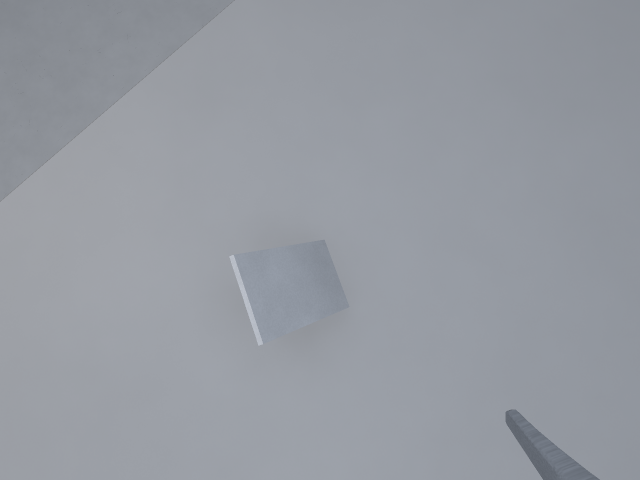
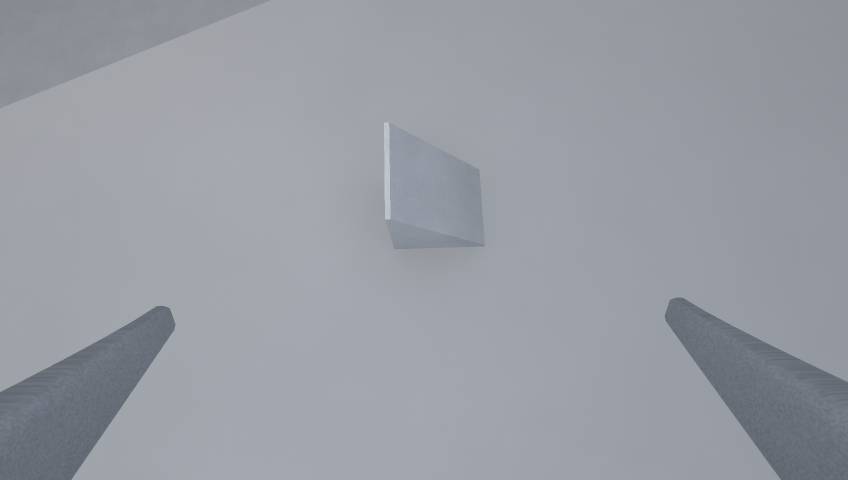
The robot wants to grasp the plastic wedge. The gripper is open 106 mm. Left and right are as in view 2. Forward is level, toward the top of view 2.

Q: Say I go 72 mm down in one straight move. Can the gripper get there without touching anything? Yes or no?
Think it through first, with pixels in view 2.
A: Path of the gripper's tip: (421, 312) to (421, 324)
Height above the table: 100 mm to 29 mm
Nothing is in the way.
Answer: Yes
